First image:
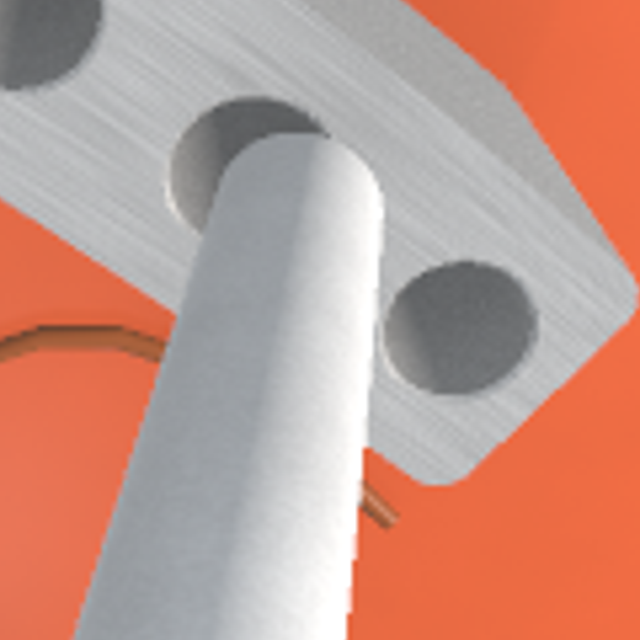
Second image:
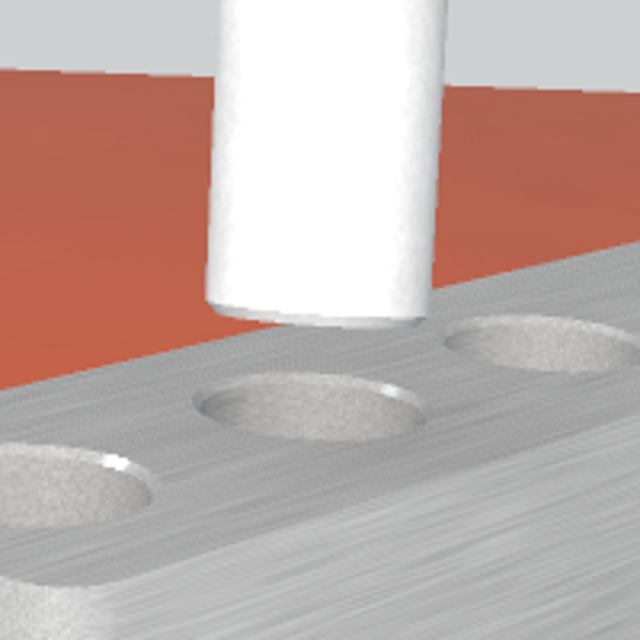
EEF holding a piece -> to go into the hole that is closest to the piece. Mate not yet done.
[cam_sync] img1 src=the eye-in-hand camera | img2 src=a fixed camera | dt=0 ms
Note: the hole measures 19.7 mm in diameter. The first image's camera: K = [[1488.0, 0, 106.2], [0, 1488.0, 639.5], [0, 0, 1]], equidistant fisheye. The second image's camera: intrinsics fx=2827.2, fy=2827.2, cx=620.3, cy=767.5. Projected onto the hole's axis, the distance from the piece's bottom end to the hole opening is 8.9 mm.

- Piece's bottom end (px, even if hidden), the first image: (300, 206)
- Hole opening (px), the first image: (252, 177)
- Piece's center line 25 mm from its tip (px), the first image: (280, 304)
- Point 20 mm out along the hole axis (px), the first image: (268, 249)
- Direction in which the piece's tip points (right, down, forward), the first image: [0.19, -0.64, 0.74]
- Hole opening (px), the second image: (313, 405)
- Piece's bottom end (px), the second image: (317, 319)
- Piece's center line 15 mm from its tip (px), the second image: (326, 139)
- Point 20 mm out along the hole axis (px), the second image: (323, 177)
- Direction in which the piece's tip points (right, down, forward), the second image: [-0.07, 0.98, 0.21]
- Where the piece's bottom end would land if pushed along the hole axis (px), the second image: (313, 420)
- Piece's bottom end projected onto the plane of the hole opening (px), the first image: (291, 176)
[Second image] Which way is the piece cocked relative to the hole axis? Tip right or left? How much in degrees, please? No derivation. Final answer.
0°
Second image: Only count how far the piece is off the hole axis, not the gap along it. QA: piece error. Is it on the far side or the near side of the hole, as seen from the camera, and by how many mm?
Near side, 4.7 mm
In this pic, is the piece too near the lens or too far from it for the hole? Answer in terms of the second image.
Too near
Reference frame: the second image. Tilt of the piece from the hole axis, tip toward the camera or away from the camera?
Toward
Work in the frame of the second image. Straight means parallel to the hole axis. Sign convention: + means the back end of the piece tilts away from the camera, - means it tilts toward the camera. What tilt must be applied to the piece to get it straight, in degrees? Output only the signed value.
-11
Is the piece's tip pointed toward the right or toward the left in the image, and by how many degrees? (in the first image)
Toward the right, 10°
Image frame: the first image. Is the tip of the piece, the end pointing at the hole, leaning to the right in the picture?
Yes
